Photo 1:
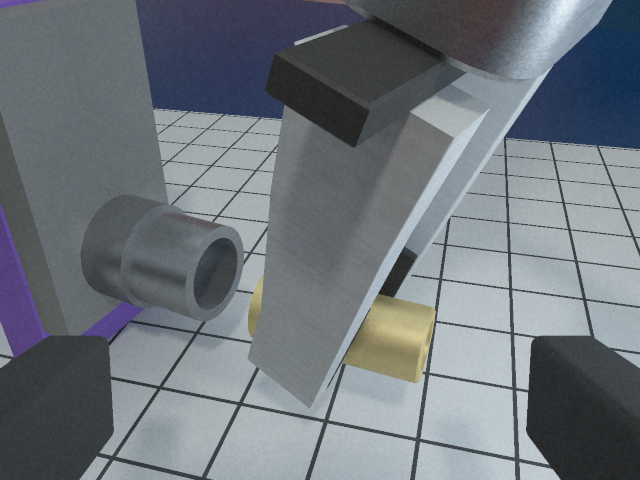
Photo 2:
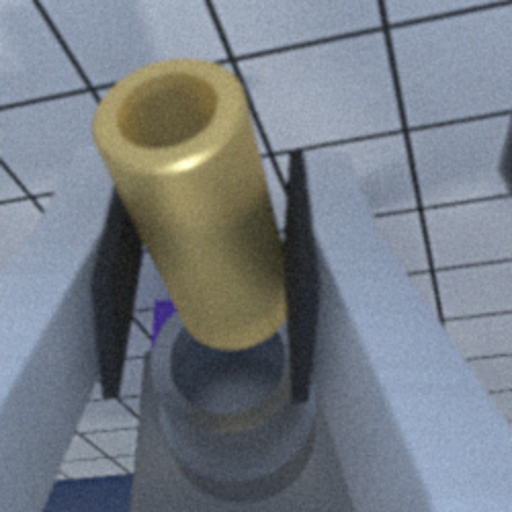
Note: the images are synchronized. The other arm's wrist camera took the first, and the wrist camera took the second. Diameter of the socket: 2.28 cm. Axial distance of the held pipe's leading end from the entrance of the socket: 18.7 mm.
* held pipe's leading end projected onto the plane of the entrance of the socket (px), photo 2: (243, 343)
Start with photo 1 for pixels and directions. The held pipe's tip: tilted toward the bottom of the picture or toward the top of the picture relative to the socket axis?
down
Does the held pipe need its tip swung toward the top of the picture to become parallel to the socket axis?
yes
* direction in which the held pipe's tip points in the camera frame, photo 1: [-0.94, -0.20, 0.29]
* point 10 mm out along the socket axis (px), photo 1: (244, 282)
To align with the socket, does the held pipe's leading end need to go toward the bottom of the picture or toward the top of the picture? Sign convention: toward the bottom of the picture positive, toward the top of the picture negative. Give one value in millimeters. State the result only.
-4.4
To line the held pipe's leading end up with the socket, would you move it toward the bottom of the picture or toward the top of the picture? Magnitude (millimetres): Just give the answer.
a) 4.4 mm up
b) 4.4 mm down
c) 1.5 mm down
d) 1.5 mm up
a
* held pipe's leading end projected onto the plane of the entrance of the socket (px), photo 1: (211, 287)
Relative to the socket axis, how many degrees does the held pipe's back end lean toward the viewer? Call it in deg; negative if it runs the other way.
-5
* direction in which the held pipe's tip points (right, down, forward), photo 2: [0.18, 0.60, 0.78]
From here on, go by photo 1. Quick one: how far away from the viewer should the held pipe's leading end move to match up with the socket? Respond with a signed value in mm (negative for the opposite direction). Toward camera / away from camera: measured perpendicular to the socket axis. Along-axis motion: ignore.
0.4
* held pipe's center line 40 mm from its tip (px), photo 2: (182, 150)
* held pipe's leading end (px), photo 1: (263, 304)
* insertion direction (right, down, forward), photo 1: [-0.89, -0.23, 0.38]
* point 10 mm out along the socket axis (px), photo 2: (222, 334)
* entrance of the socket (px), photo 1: (216, 273)
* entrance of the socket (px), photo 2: (227, 357)
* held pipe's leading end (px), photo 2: (235, 296)
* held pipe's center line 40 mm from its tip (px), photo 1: (397, 337)
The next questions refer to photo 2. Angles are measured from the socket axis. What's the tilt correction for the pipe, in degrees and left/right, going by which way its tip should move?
6° left
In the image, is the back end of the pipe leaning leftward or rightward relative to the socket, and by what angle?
Leftward, 6°
